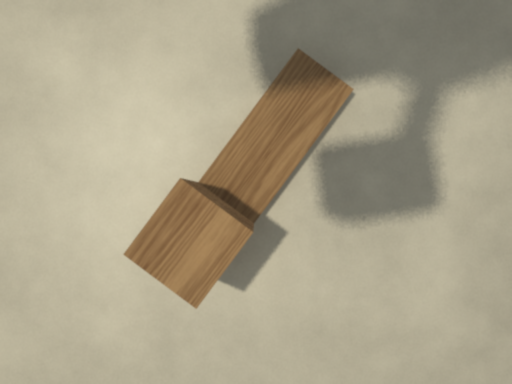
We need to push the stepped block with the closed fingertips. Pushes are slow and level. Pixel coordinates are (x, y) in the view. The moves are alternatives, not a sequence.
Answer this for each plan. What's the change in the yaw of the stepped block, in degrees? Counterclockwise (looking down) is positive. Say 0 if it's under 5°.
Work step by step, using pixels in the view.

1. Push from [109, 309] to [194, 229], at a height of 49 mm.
Center of mass: [222, 205]
The line of the push goes through the center of mass.
That leaves almost no lever to turn it.
Answer: 0

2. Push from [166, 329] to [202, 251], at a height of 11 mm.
Center of mass: [222, 205]
The line of the push goes through the center of mass.
That leaves almost no lever to turn it.
Answer: 0

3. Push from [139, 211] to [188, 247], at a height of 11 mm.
Center of mass: [222, 205]
Looking along the push, its line passes 31 mm right of the center of mass.
Pushing on the right turns it counterclockwise.
Answer: 26

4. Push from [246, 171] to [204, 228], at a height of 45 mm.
Center of mass: [222, 205]
Looking along the push, its line passes 1 mm left of the center of mass.
That leaves almost no lever to turn it.
Answer: 0

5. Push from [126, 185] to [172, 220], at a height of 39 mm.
Center of mass: [222, 205]
Looking along the push, its line passes 19 mm right of the center of mass.
Pushing on the right turns it counterclockwise.
Answer: 14

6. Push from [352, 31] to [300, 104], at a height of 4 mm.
Center of mass: [222, 205]
Looking along the push, its line passes 2 mm left of the center of mass.
That leaves almost no lever to turn it.
Answer: 0
